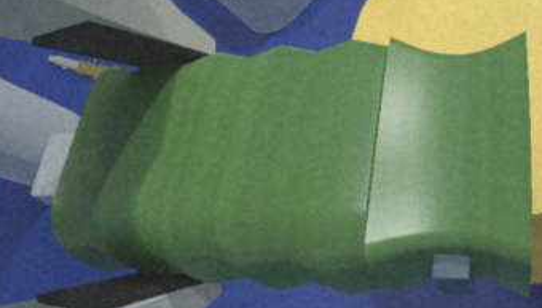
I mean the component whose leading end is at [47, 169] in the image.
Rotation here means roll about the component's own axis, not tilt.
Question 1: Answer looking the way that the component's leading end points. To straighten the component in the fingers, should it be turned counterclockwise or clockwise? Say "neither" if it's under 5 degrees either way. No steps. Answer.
Counterclockwise
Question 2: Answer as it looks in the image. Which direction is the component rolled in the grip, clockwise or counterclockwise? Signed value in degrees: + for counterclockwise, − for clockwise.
-26
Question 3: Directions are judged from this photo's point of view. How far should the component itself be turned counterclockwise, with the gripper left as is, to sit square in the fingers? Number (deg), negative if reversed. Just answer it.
26
